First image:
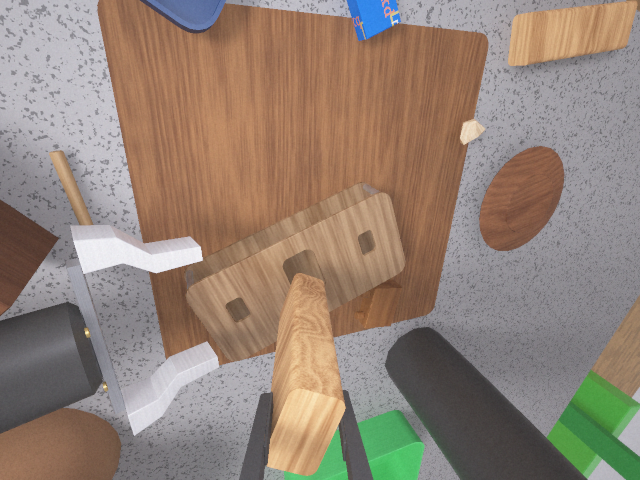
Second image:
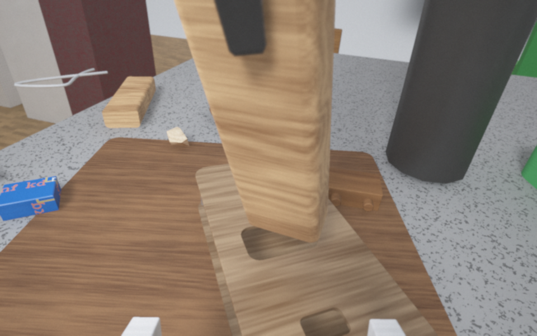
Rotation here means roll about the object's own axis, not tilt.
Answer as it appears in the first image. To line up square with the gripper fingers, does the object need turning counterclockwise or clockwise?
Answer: counterclockwise
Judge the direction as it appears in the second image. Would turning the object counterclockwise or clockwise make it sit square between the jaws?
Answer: counterclockwise
